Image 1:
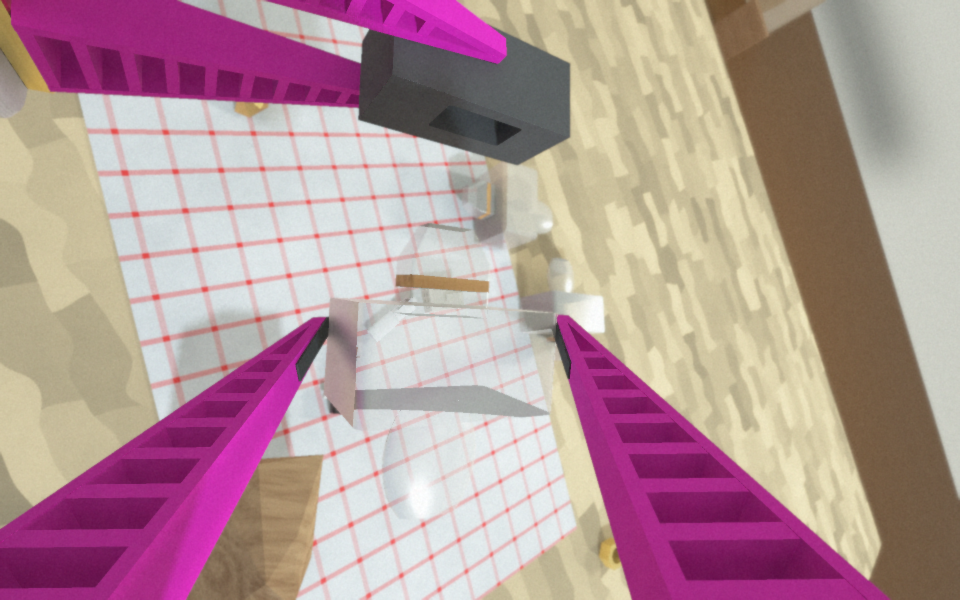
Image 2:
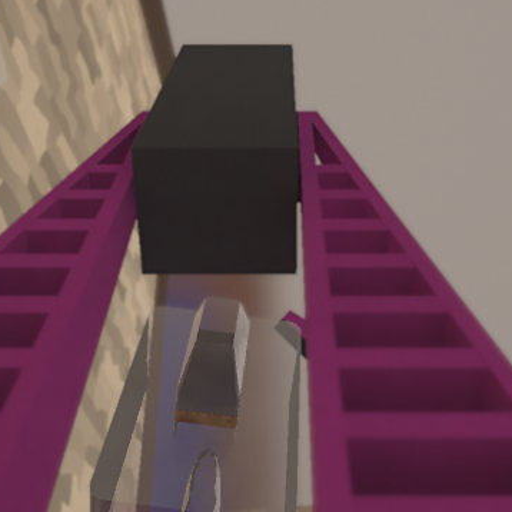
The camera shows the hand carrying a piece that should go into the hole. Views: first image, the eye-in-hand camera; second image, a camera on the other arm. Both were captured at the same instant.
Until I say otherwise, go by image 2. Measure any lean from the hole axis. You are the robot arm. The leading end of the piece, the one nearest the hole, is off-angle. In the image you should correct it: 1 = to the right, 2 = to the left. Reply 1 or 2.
2
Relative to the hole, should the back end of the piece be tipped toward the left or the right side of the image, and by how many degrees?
Toward the right side, 6.4 degrees
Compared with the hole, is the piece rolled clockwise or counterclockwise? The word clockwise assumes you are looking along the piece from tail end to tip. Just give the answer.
Counterclockwise
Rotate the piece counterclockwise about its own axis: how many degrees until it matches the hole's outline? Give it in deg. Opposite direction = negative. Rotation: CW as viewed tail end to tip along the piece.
-2.6
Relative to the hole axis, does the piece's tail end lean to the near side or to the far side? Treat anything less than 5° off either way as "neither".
neither
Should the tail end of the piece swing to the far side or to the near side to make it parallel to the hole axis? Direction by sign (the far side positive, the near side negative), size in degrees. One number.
-1.5
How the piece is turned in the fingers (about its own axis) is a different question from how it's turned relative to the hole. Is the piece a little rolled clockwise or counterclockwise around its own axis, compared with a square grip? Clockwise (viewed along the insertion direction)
Clockwise
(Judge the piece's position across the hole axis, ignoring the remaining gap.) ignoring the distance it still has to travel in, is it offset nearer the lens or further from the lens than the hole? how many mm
nearer the lens, 5.1 mm
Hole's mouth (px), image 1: [475, 127]
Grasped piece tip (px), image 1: [446, 227]
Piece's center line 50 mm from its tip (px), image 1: [434, 402]
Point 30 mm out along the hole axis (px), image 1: [473, 229]
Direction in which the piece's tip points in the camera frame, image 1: [0.07, -1.00, 0.00]
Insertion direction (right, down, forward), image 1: [0.02, -0.99, 0.10]
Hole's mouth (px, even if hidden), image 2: [242, 188]
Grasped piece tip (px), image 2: [219, 318]
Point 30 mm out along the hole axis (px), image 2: [245, 304]
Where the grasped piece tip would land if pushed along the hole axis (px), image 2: [214, 201]
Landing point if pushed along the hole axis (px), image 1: [449, 129]
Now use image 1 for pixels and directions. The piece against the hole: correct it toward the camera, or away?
toward the camera
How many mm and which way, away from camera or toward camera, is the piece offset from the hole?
1.9 mm away from the camera.
